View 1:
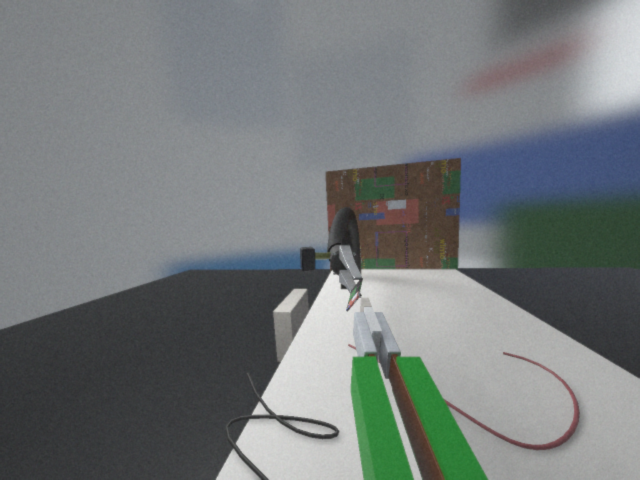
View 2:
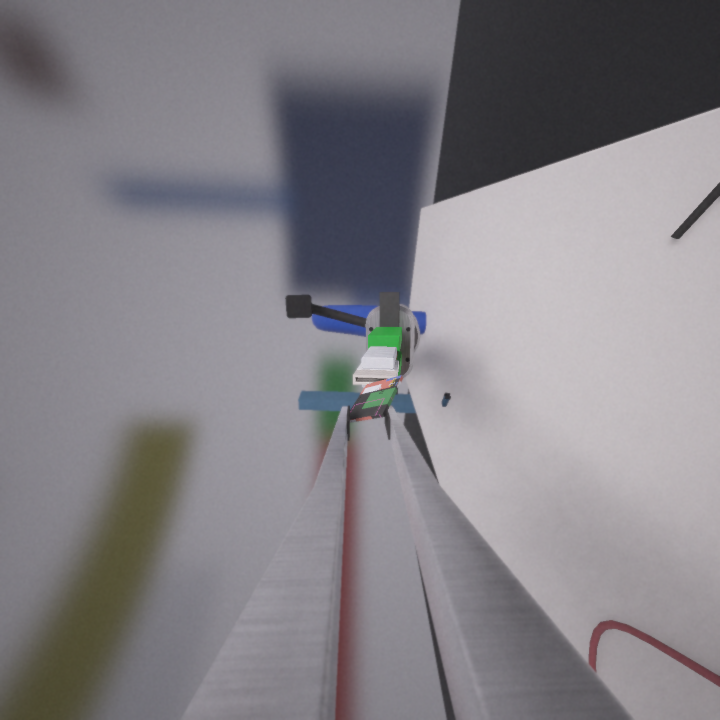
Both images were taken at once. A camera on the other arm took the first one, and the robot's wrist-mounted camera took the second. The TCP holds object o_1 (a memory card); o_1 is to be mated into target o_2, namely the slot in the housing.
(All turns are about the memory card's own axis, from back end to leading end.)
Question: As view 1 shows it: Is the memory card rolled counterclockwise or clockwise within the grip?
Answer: Clockwise
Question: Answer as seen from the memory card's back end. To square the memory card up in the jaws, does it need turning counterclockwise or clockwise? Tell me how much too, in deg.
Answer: 31° clockwise
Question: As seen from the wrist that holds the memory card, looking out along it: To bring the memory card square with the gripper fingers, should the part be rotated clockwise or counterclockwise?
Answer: Clockwise
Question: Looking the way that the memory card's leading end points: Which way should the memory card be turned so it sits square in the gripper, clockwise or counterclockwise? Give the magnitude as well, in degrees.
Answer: 31° clockwise
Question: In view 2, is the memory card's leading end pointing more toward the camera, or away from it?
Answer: Away
